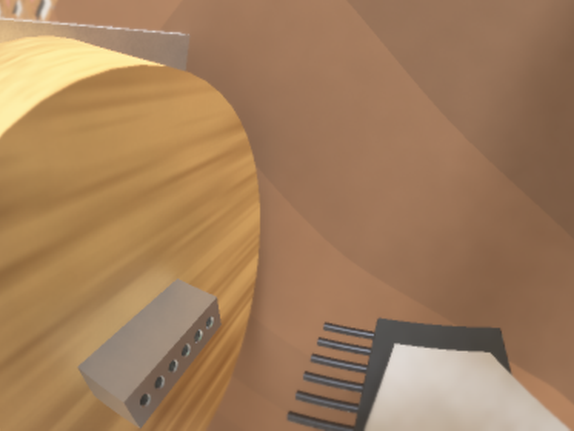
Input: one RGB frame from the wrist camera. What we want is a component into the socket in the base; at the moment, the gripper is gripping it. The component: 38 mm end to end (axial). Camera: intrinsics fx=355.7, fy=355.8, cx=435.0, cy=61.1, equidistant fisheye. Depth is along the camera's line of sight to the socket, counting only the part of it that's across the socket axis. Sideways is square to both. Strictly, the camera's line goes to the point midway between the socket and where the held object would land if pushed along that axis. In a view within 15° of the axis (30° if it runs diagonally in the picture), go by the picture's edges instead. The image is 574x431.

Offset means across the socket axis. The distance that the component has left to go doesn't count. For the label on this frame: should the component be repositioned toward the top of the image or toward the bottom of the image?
Bottom
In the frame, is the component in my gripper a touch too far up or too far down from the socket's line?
up
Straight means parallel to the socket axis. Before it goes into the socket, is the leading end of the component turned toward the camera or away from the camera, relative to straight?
away
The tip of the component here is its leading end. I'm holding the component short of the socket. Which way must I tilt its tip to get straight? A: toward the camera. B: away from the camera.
A
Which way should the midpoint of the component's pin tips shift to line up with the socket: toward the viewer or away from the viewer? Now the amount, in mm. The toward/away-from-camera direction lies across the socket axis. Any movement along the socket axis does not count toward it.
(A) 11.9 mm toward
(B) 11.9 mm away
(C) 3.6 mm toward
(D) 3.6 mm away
C
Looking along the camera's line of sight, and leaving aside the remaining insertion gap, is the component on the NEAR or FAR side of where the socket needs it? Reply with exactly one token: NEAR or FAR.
FAR
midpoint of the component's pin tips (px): [308, 366]
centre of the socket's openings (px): [179, 358]
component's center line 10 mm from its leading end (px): [361, 377]
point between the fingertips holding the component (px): [435, 373]
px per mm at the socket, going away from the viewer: 2.5
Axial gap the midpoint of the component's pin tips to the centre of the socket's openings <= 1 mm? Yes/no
no
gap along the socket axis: 23.2 mm
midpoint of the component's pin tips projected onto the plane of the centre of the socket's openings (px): [200, 326]
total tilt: 2.3°
